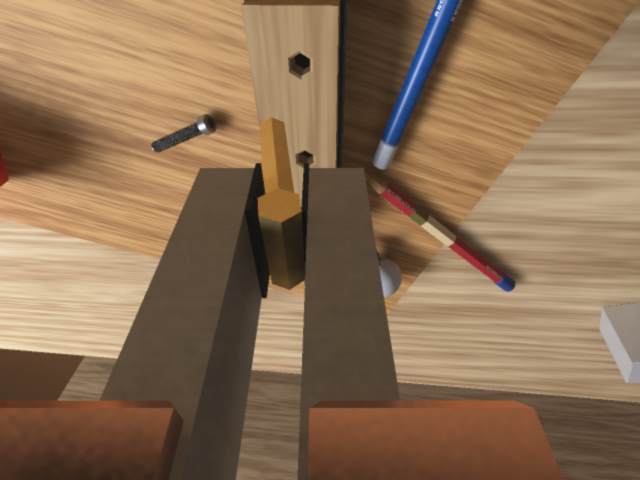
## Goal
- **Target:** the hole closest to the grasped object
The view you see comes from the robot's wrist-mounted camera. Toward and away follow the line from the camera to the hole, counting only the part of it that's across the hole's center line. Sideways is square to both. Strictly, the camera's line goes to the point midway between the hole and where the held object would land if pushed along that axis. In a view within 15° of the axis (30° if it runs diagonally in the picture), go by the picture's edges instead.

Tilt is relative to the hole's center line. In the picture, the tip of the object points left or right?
left
